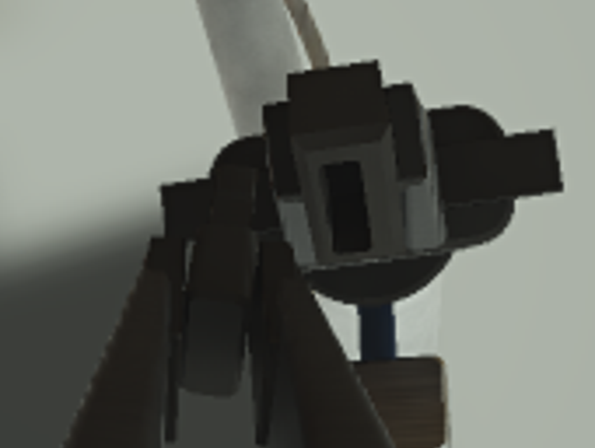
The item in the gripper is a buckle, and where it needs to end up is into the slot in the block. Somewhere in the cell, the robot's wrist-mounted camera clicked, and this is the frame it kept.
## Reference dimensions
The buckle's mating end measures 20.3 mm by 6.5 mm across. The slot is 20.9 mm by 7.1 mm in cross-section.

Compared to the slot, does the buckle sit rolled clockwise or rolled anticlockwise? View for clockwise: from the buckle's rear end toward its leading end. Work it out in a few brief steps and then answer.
Across its leading end, its midline runs from [215, 204] to [253, 209]
Matched to the slot, that would run from [215, 208] to [253, 205]
So it's rolled about 16° clockwise
Answer: clockwise
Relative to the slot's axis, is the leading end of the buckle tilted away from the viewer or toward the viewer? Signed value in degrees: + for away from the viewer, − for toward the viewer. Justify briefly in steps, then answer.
Leading end at [234, 206]
30 mm back along its center line: [213, 345]
If it were straight, that would be at [227, 344]
The difference has a component of 1.4 px away from the viewer
At about 4.41 px/mm, that's 1.4 / 4.41 = 0.3 mm
Its rear end leans asin(0.3 / 30) = 1° that way, so its leading end points toward the viewer
Answer: -1
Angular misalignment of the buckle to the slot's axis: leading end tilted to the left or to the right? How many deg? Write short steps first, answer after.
Leading end at [234, 206]
30 mm back along its center line: [213, 345]
If it were straight, that would be at [227, 344]
The difference has a component of 14.5 px to the left
At about 6.88 px/mm, that's 14.5 / 6.88 = 2.1 mm
Its rear end leans asin(2.1 / 30) = 4° that way, so its leading end points to the right
Answer: right, 4 degrees
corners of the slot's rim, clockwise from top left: [316, 165], [359, 159], [373, 250], [334, 255]
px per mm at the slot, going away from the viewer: 4.4
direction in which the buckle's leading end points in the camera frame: [0.17, -0.68, 0.71]
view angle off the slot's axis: 42 degrees
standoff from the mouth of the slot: 1.1 mm
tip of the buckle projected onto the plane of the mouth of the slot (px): [234, 202]
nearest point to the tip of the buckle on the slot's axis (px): [346, 214]
